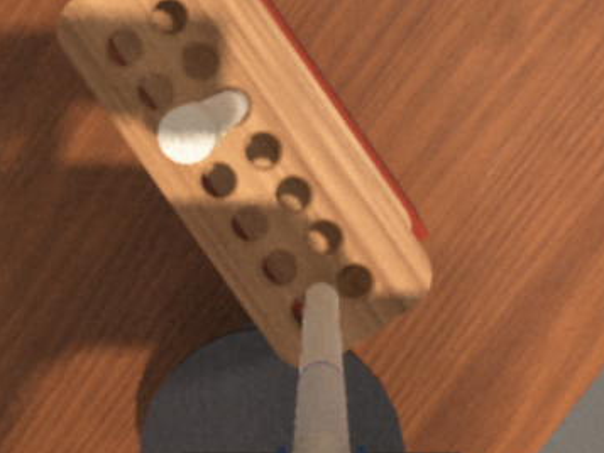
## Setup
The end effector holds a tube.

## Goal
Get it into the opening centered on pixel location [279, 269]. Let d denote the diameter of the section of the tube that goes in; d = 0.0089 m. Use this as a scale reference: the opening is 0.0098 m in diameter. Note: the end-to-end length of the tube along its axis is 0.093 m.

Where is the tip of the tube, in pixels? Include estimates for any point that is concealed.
(321, 297)
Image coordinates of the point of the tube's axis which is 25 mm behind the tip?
(321, 338)
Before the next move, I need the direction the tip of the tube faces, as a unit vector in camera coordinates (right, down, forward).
[0.00, 0.00, 1.00]
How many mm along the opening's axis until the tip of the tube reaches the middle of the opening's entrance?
2.7 mm
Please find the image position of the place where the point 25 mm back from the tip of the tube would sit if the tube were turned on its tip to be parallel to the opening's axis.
(320, 343)
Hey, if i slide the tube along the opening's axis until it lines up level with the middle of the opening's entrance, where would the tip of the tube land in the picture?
(321, 293)
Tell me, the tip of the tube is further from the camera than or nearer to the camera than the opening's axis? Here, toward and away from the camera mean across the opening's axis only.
Further
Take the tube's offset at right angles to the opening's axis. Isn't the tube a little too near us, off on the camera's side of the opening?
No
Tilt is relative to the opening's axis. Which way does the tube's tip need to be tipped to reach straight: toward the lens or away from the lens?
Toward the lens, by 3°.
